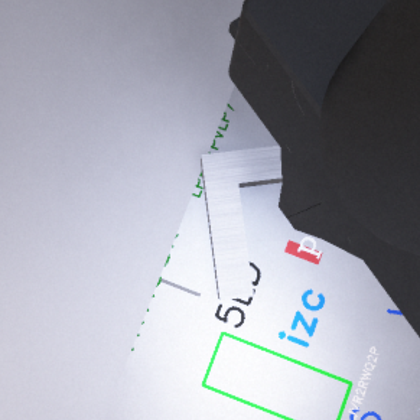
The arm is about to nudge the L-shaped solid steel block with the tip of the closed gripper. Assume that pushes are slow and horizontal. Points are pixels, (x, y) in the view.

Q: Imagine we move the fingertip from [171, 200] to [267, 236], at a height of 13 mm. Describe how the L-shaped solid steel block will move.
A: It slides, and turns counterclockwise by about 35° (seen from above).
